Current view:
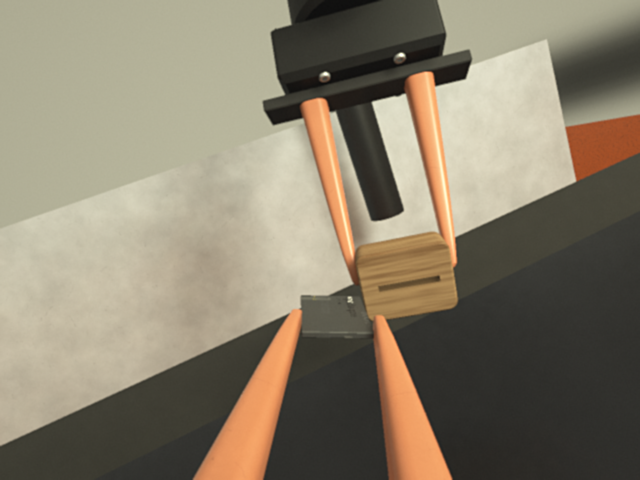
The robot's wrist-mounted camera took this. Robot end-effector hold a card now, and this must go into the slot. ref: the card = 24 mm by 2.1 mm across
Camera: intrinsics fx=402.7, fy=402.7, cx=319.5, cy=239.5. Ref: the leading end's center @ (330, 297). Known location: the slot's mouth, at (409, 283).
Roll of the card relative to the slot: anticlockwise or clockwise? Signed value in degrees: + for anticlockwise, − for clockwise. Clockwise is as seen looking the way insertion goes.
-16
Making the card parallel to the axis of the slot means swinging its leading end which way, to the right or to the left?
right
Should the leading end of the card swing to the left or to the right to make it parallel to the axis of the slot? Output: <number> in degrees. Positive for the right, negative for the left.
8
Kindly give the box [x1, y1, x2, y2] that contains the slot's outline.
[378, 275, 440, 292]
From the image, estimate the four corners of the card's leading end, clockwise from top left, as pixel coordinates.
(300, 294), (359, 296), (359, 301), (300, 299)
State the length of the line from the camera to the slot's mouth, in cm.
16.6 cm
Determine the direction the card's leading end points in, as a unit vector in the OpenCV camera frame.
[-0.06, -0.24, 0.97]
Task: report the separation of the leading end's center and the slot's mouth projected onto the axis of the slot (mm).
1.7
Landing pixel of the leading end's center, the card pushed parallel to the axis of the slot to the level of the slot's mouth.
(330, 296)
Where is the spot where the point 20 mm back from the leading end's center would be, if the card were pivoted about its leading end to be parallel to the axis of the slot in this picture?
(327, 321)
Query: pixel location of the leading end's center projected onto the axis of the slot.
(409, 285)
